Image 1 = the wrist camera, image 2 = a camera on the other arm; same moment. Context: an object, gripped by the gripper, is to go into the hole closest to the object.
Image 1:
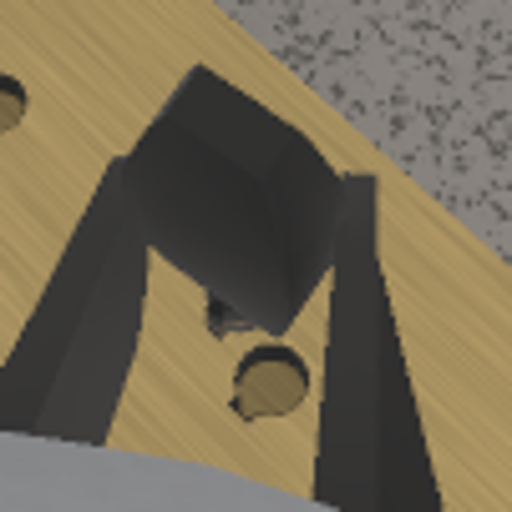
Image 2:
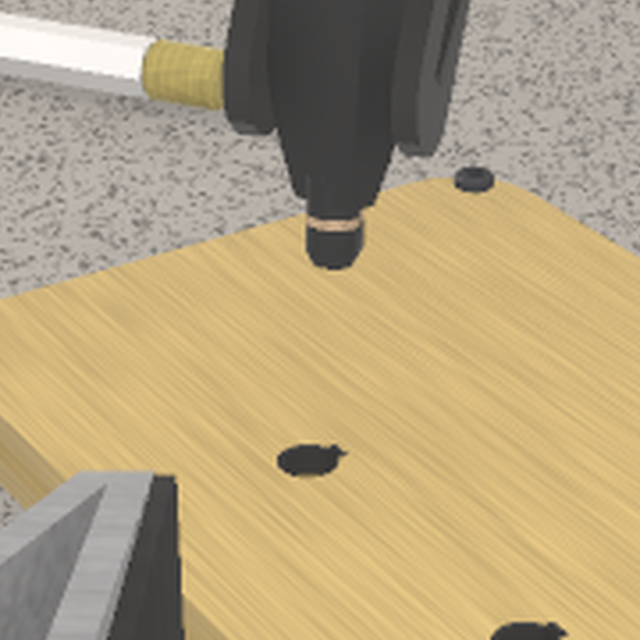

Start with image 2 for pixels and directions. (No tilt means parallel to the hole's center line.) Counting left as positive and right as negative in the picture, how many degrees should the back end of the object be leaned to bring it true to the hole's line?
2°
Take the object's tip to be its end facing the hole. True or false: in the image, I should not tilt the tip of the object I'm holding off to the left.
True
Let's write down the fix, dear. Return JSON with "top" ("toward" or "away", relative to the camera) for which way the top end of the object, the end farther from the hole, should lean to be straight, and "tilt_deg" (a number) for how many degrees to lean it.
{"top": "toward", "tilt_deg": 10}
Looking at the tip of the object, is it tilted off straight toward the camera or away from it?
Toward
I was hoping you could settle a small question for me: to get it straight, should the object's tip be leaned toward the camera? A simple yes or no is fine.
No
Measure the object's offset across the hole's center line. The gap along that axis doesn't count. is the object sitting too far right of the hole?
yes
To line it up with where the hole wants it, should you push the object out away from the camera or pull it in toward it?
Pull in
